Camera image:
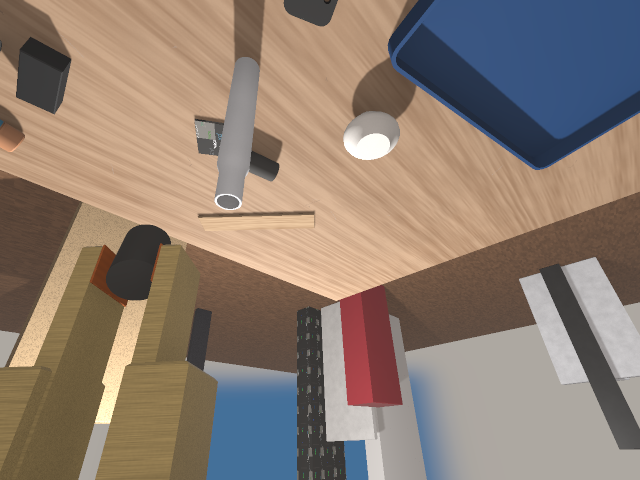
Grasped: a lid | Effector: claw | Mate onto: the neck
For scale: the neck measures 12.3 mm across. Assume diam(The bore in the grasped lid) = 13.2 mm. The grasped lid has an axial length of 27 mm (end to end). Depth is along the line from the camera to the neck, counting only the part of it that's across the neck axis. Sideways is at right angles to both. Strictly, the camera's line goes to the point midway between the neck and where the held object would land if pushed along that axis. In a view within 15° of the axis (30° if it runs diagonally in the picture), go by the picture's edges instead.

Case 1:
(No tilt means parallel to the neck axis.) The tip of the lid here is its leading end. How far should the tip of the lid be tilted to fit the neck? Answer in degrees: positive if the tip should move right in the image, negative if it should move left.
+2°

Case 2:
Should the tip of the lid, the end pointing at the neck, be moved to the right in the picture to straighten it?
Yes

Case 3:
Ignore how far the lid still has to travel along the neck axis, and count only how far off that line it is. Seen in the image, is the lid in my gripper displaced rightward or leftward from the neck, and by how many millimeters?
Leftward, 27.6 mm

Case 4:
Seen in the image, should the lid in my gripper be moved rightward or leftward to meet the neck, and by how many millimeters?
Rightward, 27.6 mm

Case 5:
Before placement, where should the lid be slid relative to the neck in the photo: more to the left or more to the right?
It should be slid more to the right.

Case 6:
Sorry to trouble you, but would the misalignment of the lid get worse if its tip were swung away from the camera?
Yes

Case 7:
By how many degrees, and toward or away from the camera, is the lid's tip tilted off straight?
31 degrees, away from the camera.

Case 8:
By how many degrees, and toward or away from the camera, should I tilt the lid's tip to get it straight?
31 degrees, toward the camera.
